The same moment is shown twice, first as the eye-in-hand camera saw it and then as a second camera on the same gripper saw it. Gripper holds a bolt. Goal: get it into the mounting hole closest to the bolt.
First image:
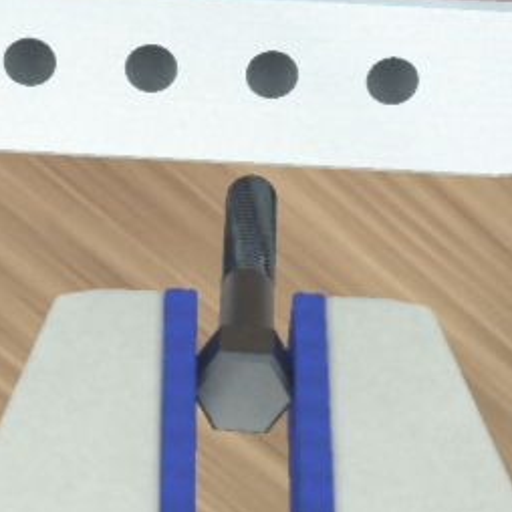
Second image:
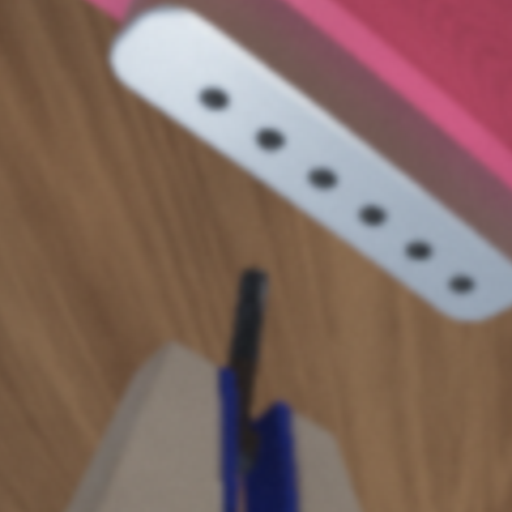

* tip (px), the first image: (251, 196)
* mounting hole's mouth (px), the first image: (272, 74)
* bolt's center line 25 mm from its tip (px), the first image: (244, 371)
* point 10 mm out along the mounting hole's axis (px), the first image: (276, 125)
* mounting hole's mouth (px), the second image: (270, 139)
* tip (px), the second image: (255, 276)
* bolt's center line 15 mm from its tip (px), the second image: (241, 370)
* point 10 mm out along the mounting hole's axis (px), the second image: (260, 187)
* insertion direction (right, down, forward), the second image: [0.19, -0.76, 0.62]
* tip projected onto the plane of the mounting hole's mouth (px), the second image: (279, 151)
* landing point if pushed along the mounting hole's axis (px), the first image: (244, 65)
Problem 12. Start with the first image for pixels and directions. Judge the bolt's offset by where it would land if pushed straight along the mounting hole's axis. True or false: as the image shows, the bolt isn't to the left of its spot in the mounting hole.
False
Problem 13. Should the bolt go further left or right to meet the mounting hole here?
right
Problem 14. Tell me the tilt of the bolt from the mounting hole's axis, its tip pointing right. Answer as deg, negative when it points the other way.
3
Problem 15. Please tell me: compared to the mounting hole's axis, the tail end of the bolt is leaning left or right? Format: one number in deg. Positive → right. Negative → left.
-3
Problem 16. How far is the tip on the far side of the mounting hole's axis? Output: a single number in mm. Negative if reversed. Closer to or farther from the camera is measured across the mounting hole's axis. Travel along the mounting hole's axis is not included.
-1.1
